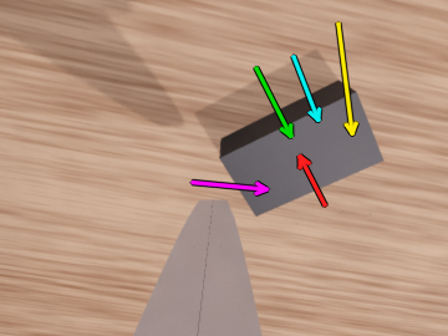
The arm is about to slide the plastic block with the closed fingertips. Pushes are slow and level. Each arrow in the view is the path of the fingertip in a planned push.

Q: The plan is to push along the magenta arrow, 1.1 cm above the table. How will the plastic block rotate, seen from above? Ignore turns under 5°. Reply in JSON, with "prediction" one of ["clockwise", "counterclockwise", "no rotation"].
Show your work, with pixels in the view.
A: The push goes from (192, 182) to (266, 189).
In the view, it goes mostly right.
The center of mass is at (296, 148).
The push's line passes below the center of mass.
Pushing right, below the center of mass, turns it counterclockwise.
Answer: {"prediction": "counterclockwise"}
